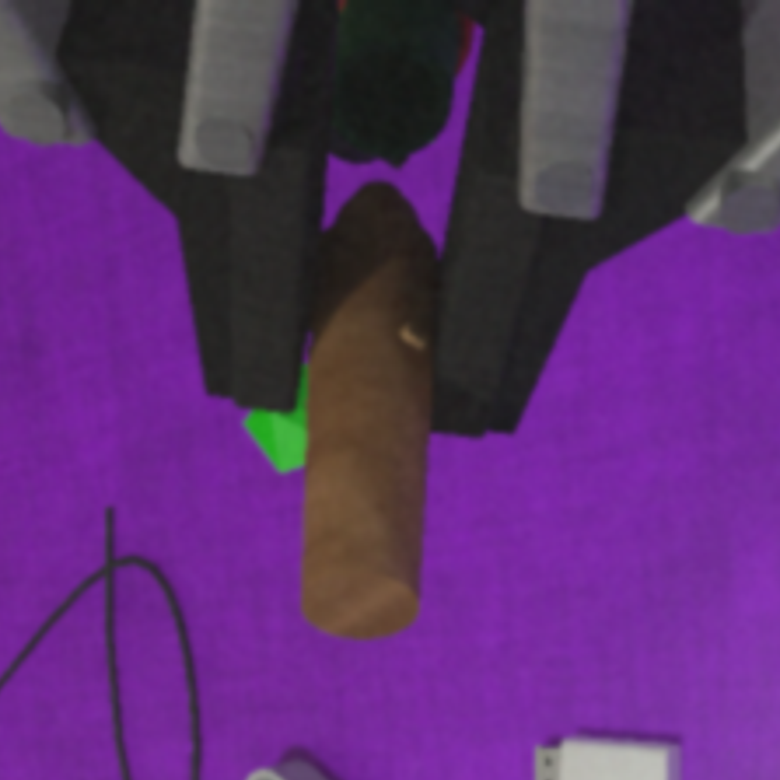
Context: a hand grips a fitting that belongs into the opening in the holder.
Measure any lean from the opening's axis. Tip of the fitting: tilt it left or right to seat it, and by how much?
Right by 3.6°

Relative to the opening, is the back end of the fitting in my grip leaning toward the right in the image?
Yes

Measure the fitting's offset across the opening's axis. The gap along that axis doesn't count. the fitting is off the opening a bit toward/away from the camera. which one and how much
away, 8.6 mm
